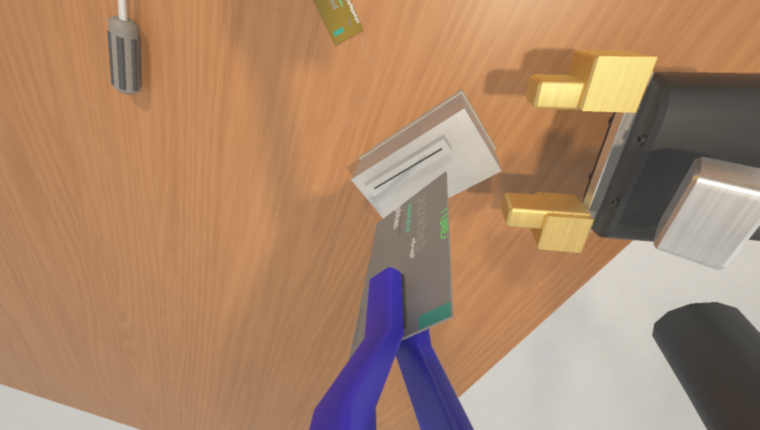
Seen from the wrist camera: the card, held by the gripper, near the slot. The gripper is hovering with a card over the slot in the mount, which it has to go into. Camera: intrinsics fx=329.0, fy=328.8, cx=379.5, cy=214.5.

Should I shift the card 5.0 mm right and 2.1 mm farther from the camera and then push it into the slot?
Not yet. That move goes the wrong way. Swing the card's rear end 2.1° left and 5.9° closer to the camera, pivoting on its tip. Twist it 10.4° clockwise, as seen from its rear end. Shift the card 5.0 mm left and 2.1 mm farther from the camera. Then guide it straight in.
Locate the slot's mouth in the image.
(406, 170)
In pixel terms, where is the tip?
(409, 199)
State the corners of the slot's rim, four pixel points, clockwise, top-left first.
(374, 187), (439, 149), (440, 150), (375, 188)
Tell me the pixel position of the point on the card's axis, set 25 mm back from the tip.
(406, 229)
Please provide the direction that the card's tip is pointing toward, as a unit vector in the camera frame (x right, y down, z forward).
[0.13, -0.64, 0.76]
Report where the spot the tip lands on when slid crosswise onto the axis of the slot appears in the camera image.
(399, 201)
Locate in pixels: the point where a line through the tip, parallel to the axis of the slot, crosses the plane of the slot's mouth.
(414, 168)
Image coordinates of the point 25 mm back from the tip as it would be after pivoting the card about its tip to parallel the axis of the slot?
(405, 225)
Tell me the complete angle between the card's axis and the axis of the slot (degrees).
6.3
